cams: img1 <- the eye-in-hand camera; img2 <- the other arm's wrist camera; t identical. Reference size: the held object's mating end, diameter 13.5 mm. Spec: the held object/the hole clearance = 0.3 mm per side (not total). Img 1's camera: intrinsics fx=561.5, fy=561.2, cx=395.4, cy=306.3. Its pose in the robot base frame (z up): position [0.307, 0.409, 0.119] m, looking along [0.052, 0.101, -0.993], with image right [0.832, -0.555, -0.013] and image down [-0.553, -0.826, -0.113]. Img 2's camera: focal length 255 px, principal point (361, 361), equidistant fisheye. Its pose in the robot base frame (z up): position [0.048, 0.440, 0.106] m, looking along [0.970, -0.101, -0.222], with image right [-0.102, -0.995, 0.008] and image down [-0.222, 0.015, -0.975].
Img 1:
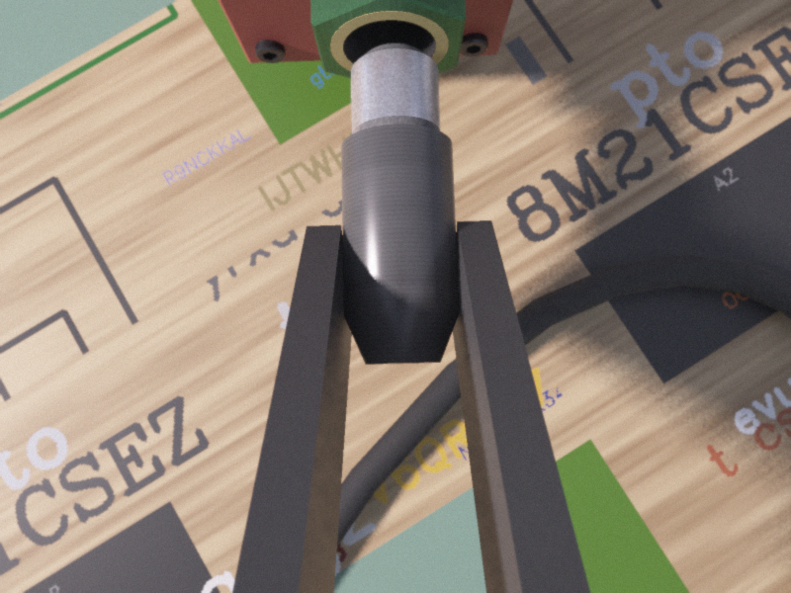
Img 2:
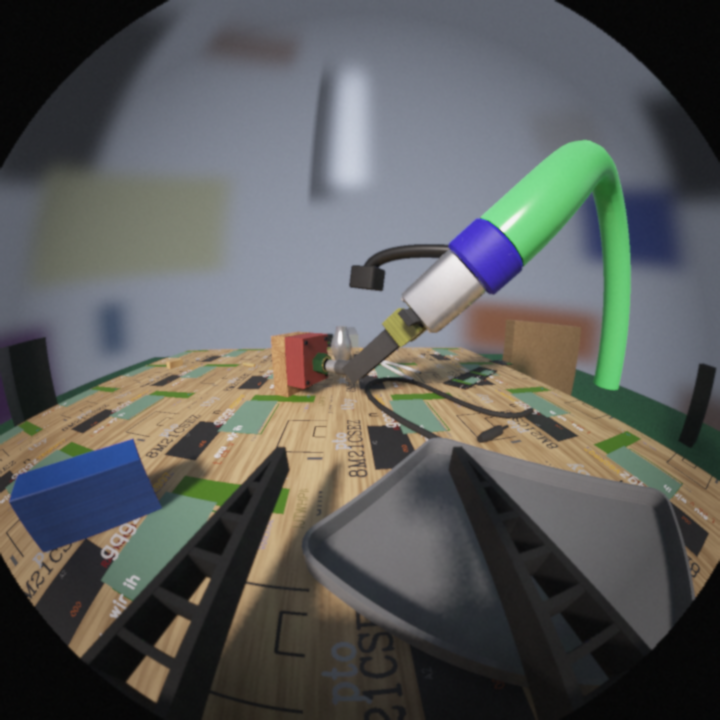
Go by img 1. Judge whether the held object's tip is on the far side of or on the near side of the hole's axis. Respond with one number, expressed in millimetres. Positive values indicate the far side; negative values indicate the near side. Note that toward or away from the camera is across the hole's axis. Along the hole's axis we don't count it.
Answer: 2
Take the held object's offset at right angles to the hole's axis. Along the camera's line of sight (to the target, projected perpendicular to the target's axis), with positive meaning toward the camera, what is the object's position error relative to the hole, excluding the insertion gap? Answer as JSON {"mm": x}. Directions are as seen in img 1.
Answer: {"mm": -2}
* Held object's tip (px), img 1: (394, 61)
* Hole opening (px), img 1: (389, 48)
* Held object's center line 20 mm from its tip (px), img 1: (397, 186)
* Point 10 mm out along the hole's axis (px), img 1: (391, 111)
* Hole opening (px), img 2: (326, 364)
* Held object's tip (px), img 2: (327, 365)
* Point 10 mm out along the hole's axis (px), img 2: (334, 365)
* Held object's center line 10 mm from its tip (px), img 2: (335, 366)
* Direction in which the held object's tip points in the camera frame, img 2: [-0.90, -0.10, 0.43]
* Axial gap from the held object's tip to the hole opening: 1 mm
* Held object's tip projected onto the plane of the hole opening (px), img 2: (327, 365)
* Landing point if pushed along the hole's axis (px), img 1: (393, 54)
